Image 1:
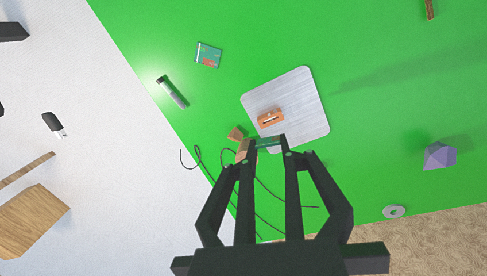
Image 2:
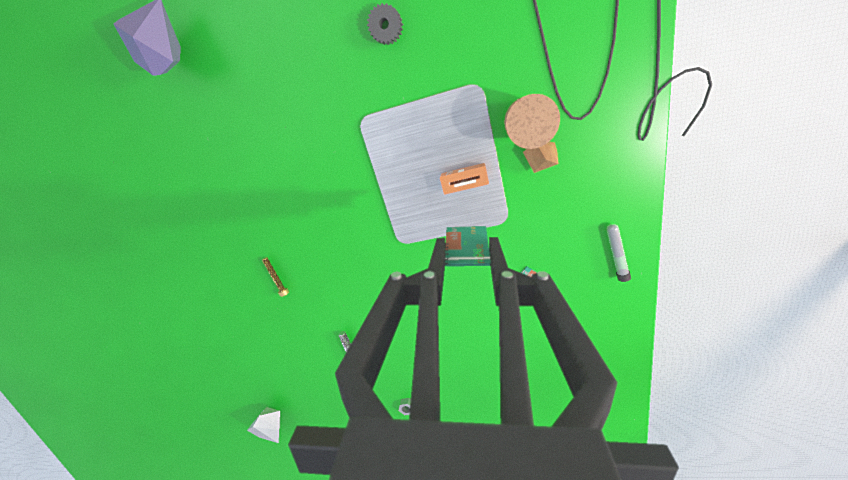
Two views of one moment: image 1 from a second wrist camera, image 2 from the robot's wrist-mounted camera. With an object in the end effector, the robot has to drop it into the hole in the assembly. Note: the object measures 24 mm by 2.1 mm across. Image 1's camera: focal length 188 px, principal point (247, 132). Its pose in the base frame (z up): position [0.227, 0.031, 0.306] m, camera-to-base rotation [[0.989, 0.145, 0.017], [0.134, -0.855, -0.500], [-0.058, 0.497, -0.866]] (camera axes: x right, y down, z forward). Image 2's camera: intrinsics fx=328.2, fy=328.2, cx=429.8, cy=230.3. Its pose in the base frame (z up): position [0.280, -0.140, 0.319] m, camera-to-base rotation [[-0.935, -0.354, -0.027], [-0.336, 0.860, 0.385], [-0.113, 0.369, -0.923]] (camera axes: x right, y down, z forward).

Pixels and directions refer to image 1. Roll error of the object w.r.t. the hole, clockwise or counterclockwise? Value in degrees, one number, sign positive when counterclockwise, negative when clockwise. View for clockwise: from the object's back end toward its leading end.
-12
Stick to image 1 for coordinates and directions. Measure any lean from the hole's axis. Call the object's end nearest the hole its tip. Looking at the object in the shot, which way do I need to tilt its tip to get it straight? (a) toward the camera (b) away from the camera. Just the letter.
a
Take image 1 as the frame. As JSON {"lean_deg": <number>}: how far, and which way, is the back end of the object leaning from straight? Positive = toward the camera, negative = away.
{"lean_deg": 17}
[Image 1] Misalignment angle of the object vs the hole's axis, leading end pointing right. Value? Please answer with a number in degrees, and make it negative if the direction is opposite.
4
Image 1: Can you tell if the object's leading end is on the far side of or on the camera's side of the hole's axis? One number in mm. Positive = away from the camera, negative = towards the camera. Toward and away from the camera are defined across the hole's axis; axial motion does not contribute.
-13.1
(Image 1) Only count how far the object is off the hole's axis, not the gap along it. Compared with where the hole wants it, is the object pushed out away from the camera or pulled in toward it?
Pulled in
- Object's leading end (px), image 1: (269, 137)
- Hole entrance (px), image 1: (270, 120)
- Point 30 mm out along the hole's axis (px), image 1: (271, 130)
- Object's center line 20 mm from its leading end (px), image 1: (268, 142)
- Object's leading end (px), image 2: (466, 227)
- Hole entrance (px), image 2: (464, 180)
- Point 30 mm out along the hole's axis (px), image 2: (463, 190)
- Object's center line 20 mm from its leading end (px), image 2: (467, 249)
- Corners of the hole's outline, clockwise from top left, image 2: (448, 182), (479, 175), (479, 178), (449, 185)
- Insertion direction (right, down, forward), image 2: [0.11, -0.37, 0.92]
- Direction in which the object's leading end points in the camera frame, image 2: [0.06, -0.63, 0.77]
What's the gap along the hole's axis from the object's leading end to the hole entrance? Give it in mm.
Unclear from this far: probably 60 to 88 mm. A closer look would settle it.
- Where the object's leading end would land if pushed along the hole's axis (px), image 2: (467, 197)
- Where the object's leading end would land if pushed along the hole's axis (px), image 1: (267, 112)
